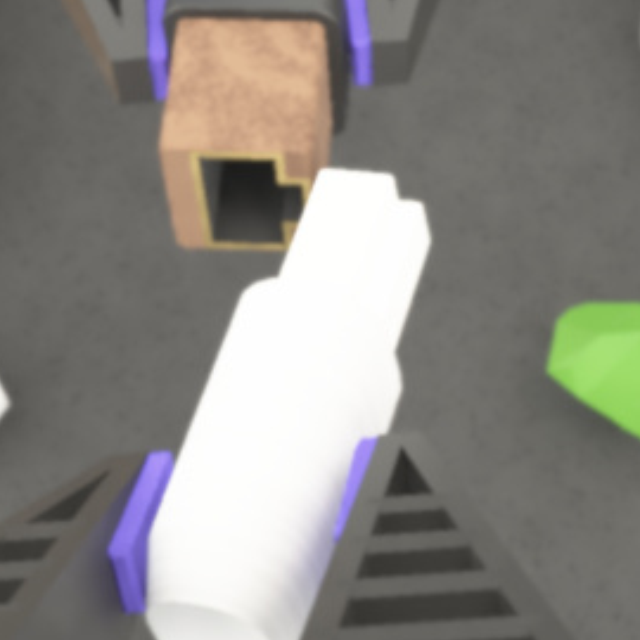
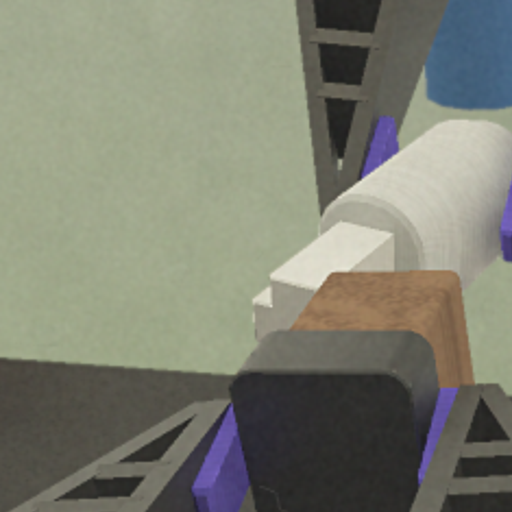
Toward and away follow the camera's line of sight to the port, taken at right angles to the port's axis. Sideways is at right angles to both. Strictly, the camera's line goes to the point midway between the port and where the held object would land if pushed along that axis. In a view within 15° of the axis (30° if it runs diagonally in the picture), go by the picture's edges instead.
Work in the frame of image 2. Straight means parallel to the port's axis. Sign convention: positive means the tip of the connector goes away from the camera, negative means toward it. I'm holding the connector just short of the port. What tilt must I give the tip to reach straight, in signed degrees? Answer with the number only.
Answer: -7.5
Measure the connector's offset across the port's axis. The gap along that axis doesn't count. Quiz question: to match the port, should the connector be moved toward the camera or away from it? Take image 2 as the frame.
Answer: Toward it
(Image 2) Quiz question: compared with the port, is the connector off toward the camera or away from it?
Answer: Away from it
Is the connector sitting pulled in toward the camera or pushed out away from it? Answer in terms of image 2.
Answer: Pushed out away from the camera, 7.4 mm.
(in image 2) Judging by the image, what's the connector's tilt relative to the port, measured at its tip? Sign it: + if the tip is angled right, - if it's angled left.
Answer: -10.3°
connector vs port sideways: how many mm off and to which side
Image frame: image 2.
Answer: 9.0 mm, left
